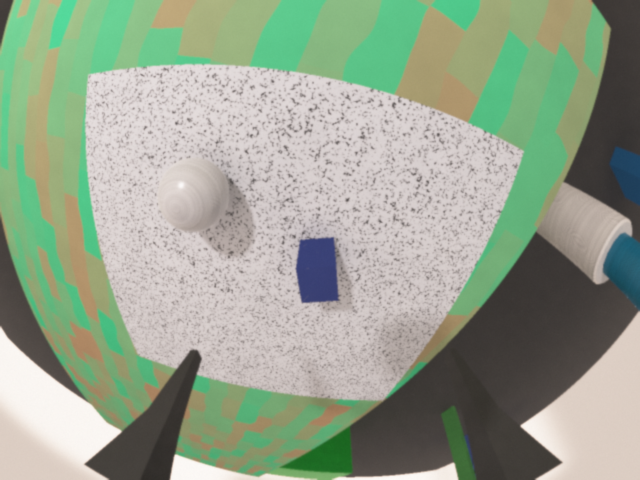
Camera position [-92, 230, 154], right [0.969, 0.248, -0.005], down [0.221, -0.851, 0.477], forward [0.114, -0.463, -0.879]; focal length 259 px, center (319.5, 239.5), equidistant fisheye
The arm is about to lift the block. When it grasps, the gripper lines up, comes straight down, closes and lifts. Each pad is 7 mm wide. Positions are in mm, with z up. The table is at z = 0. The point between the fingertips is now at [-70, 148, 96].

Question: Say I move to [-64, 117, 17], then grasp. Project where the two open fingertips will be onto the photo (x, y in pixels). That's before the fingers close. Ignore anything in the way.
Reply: [248, 291] and [391, 291]

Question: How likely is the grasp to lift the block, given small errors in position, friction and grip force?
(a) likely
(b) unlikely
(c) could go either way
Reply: b

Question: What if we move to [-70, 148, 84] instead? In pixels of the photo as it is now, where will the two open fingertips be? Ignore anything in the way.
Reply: [208, 332] and [437, 331]

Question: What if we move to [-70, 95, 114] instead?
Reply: [201, 431] and [396, 439]
